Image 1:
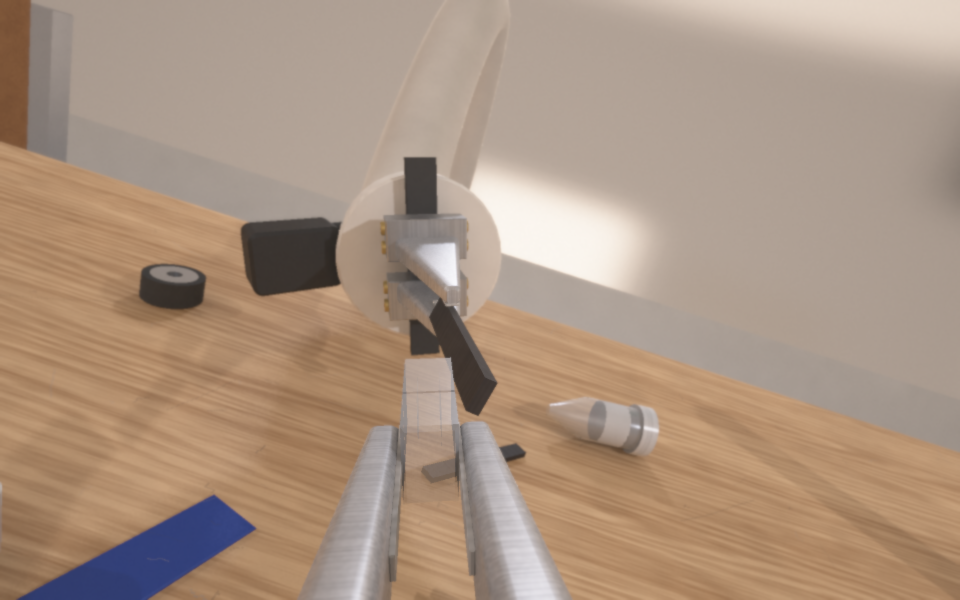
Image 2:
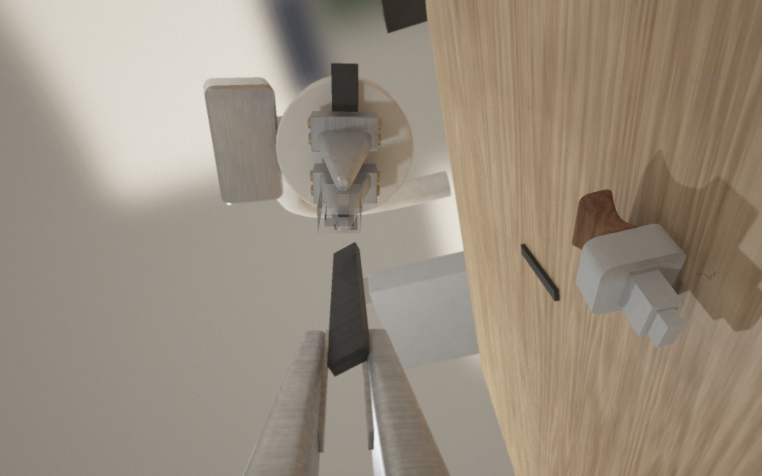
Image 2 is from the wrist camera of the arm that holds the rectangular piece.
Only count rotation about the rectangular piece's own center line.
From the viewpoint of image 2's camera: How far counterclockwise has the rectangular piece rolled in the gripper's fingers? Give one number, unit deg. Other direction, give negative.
+29

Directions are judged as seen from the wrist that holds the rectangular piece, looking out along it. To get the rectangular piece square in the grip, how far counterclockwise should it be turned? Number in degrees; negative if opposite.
-29
